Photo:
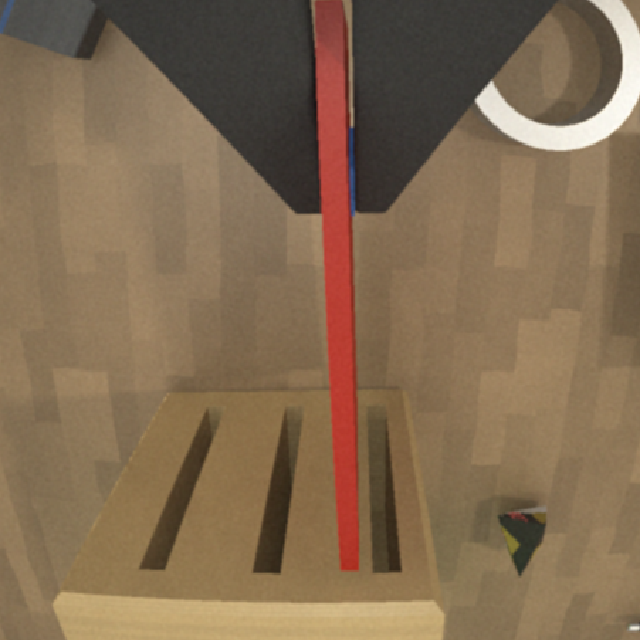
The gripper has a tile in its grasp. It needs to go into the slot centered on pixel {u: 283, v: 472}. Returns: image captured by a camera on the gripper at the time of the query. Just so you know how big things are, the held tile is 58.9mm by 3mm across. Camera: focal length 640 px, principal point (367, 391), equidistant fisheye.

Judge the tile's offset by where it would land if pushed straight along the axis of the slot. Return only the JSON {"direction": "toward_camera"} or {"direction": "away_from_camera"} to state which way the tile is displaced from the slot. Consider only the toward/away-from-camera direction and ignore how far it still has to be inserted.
{"direction": "toward_camera"}

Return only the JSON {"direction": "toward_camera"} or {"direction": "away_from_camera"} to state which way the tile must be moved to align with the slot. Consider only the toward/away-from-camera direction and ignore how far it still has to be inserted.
{"direction": "away_from_camera"}

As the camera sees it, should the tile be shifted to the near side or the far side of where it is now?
the far side

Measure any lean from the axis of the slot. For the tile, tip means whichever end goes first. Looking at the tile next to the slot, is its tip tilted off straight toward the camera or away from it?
Its tip is tilted off away from the camera.

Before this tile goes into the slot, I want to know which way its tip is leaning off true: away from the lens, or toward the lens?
Away from the lens

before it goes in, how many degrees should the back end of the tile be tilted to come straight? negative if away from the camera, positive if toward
-4°

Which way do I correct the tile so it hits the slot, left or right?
left
